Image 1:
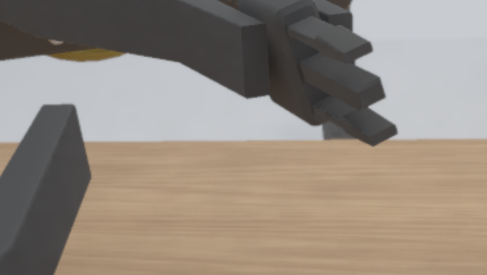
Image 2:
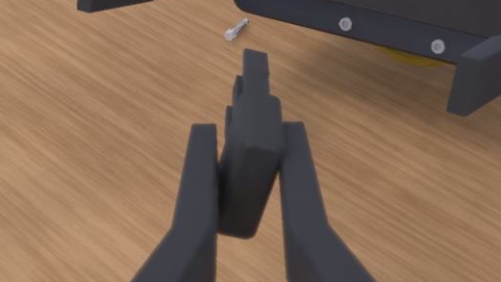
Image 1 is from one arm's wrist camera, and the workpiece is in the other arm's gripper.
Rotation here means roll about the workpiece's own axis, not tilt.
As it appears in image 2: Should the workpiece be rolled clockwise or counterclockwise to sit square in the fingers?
Counterclockwise
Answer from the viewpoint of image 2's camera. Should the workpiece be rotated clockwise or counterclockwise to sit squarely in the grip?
Counterclockwise
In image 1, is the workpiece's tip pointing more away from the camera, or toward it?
Toward
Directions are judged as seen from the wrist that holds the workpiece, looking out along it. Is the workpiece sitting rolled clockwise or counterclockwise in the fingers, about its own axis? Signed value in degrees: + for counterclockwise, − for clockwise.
-16
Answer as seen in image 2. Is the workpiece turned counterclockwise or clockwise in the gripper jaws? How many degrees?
Clockwise, 16 degrees
